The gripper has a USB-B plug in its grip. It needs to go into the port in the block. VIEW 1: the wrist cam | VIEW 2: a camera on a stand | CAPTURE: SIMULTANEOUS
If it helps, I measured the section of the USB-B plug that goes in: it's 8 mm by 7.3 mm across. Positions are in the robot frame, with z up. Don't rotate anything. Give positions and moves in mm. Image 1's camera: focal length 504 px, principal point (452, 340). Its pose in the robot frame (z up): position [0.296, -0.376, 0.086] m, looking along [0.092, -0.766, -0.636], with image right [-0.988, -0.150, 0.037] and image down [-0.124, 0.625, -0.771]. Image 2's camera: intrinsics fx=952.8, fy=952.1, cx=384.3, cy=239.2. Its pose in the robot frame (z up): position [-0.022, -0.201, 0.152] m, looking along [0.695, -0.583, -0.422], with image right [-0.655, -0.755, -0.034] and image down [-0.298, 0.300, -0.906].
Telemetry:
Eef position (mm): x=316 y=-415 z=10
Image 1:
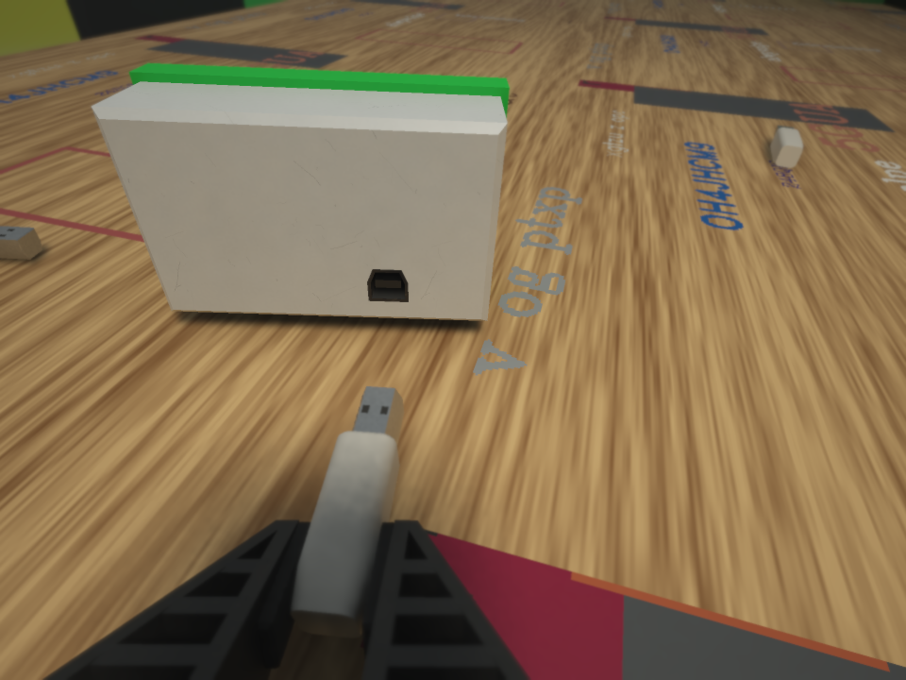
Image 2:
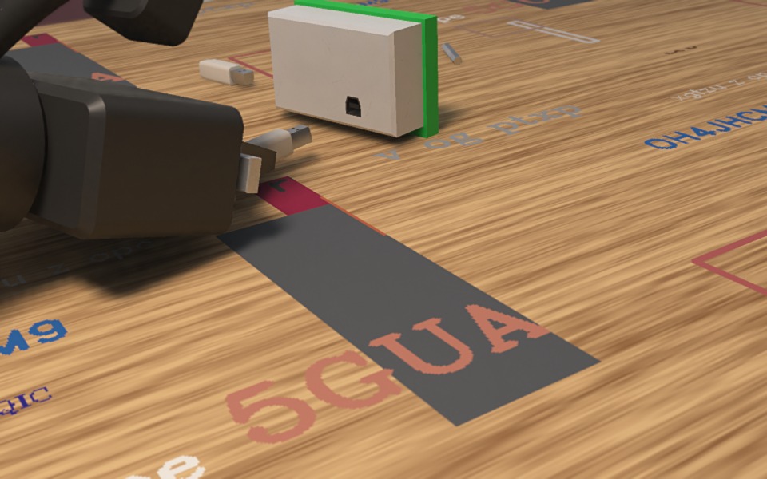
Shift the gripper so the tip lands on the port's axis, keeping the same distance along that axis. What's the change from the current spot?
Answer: x=2 y=0 z=3

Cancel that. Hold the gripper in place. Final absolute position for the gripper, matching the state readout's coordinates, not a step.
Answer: x=316 y=-415 z=10
